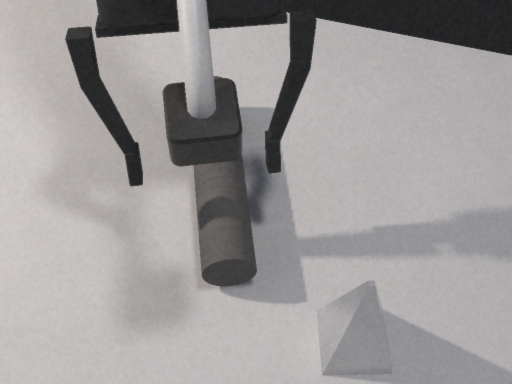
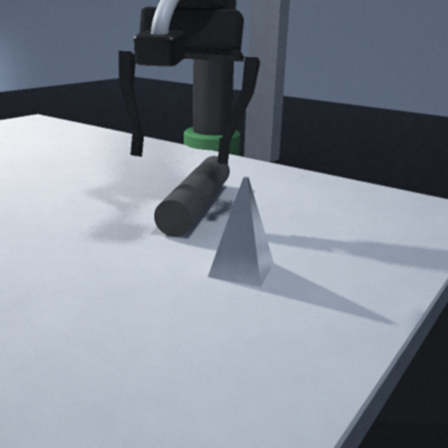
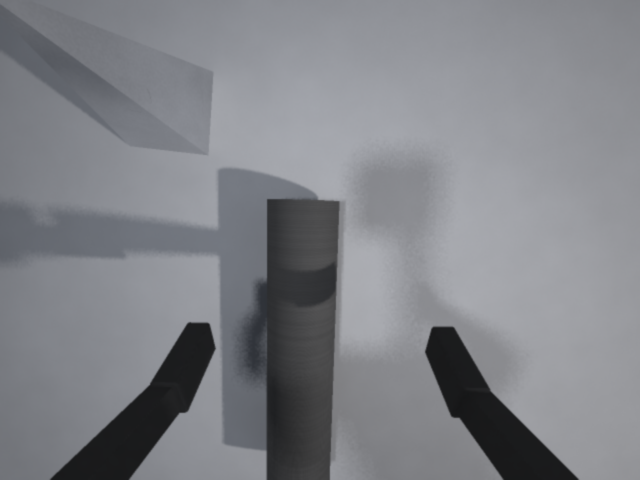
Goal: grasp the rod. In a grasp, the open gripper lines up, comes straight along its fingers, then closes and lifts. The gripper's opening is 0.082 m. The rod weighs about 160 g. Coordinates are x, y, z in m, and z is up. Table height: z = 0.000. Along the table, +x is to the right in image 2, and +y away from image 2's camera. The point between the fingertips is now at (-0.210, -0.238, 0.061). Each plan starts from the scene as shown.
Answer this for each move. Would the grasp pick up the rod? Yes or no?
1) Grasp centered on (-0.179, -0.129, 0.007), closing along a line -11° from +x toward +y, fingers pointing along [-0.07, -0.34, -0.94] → Yes
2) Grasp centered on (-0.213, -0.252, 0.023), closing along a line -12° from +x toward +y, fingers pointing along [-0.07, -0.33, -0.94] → Yes
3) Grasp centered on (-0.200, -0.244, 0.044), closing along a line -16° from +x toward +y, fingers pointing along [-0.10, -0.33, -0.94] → No
